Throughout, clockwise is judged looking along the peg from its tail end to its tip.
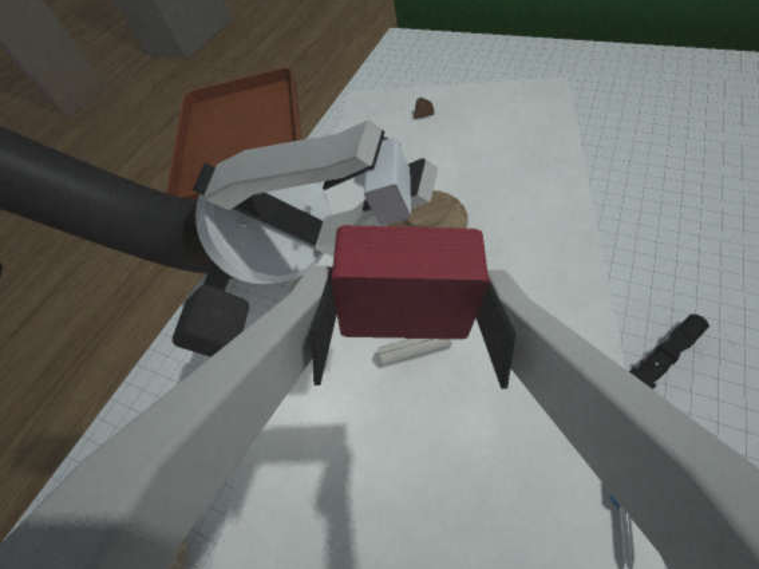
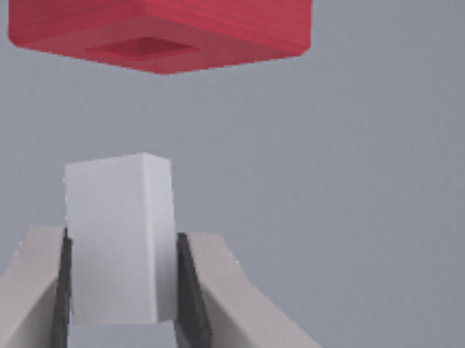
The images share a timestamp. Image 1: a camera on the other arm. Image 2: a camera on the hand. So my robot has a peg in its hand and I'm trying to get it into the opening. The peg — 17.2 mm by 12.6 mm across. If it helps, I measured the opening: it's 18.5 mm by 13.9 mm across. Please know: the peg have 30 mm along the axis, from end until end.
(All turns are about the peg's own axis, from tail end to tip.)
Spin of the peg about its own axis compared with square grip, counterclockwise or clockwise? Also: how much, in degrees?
28.7 deg counterclockwise
